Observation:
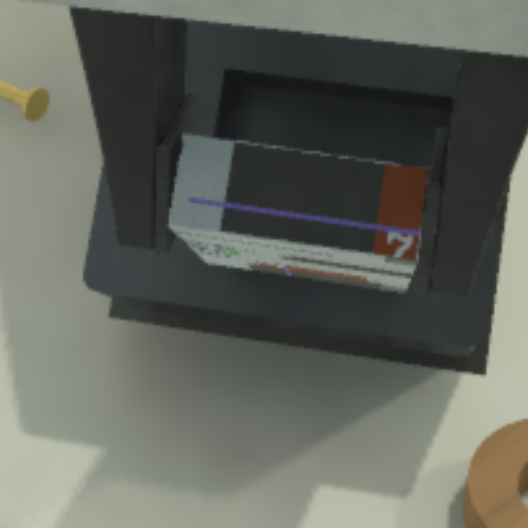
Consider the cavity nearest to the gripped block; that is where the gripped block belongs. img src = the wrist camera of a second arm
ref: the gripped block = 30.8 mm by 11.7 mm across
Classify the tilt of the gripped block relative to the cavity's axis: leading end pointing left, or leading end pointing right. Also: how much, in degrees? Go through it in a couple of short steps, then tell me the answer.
Leading end at (310, 240)
30 mm back along its center line: (303, 213)
If it were straight, that would be at (293, 212)
The difference has a component of 10.1 px right
At about 7.48 px/mm, that's 10.1 / 7.48 = 1.4 mm
Its back end leans asin(1.4 / 30) = 3° that way, so its leading end points left
=> 3° left
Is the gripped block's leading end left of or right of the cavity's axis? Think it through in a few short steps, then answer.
Leading end at (310, 240), cavity at (331, 138)
Gap along the axis ≈ 3.1 mm
Pushed straight in, it lands at (312, 243)
Its miss has a component of 19.8 px left
Scale that way ≈ 6.35 px/mm
Offset = 19.8 / 6.35 = 3.1 mm
=> Left
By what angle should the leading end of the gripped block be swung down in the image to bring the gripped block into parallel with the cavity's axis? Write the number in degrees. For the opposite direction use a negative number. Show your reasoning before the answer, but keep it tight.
Leading end at (310, 240)
30 mm back along its center line: (303, 213)
If it were straight, that would be at (293, 212)
The difference has a component of 1.6 px down in the image
At about 7.43 px/mm, that's 1.6 / 7.43 = 0.2 mm
Its back end leans asin(0.2 / 30) = 0° that way
=> 0
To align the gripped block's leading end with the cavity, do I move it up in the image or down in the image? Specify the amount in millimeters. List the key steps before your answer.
Leading end at (310, 240), cavity at (331, 138)
Gap along the axis ≈ 3.1 mm
Pushed straight in, it lands at (312, 243)
Its miss has a component of 103.8 px down in the image
Scale that way ≈ 6.28 px/mm
Offset = 103.8 / 6.28 = 16.5 mm
=> 16.5 mm up
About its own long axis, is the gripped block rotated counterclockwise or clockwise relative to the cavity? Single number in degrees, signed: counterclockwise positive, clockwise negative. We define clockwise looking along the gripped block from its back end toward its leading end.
0
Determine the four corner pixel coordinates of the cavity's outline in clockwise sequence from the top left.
(224, 68), (457, 97), (441, 212), (206, 179)
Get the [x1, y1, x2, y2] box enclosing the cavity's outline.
[206, 68, 457, 212]
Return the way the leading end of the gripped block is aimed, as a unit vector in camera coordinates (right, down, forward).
[0.08, 0.18, 0.98]
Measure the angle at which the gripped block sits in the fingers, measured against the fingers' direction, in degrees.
51
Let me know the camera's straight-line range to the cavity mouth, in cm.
22.2 cm
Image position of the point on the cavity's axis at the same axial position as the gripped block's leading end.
(329, 135)
